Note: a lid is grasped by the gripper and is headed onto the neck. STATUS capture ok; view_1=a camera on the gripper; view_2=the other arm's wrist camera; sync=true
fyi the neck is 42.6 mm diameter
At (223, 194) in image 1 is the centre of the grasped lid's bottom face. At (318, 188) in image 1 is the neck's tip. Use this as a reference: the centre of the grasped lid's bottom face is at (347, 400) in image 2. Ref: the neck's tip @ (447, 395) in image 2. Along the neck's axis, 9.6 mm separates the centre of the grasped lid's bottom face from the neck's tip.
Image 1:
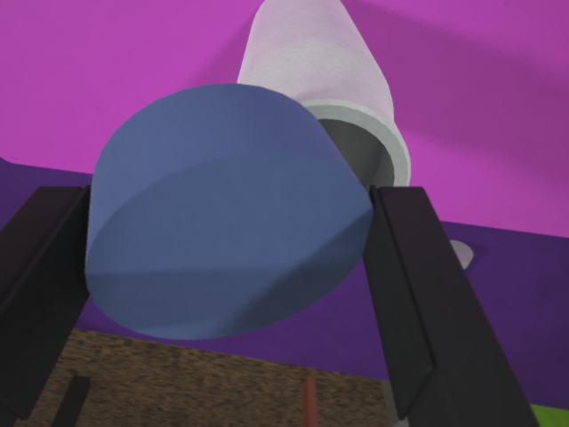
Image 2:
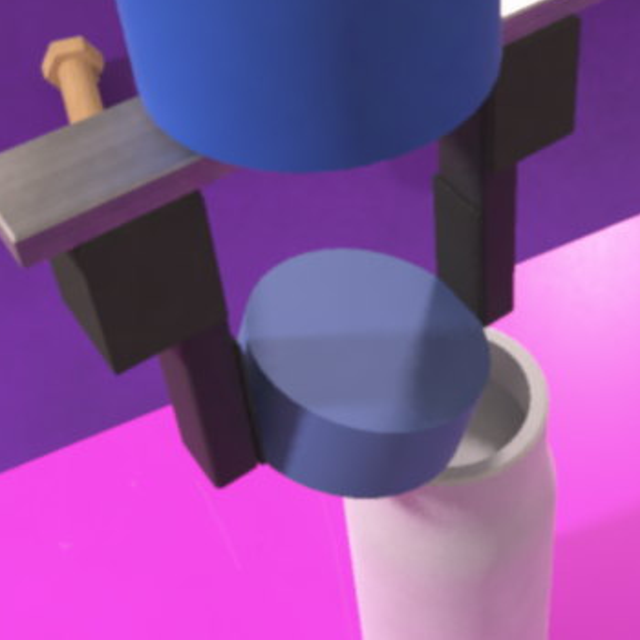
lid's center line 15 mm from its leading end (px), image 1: (239, 250)
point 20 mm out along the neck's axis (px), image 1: (326, 250)
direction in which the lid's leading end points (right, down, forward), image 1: [-0.30, -0.70, 0.65]
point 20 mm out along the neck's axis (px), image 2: (445, 333)
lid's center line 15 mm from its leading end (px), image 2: (366, 347)
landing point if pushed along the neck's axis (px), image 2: (351, 429)
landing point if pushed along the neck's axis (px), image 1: (229, 168)
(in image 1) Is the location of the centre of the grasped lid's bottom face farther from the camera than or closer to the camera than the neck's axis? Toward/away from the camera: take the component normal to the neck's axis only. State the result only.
closer
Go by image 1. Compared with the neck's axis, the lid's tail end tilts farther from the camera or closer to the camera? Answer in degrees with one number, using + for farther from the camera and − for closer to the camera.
5.5
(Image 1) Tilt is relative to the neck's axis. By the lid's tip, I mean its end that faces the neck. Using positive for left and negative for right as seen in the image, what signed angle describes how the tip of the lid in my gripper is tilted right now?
17.5°
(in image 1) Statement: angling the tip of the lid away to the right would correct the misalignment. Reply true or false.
true
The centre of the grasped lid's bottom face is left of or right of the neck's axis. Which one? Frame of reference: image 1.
left
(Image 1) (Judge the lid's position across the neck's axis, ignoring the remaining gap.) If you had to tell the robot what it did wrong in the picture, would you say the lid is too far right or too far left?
I'd say it's too far left.
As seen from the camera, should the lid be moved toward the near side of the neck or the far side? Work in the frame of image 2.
far
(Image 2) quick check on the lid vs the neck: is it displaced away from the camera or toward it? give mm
toward the camera, 6.0 mm
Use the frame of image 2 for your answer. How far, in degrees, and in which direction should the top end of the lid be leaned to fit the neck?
18.0° to the left
